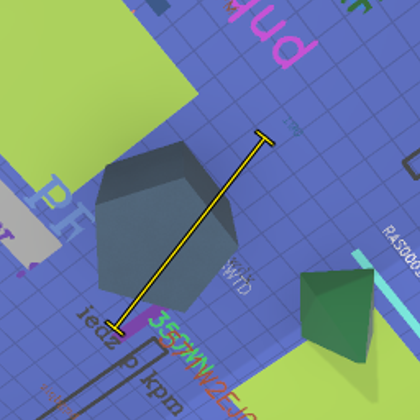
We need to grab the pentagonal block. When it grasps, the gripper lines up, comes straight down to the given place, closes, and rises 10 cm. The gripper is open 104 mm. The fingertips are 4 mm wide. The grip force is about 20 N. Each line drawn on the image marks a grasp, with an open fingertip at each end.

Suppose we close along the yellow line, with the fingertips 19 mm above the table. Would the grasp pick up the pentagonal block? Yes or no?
Yes
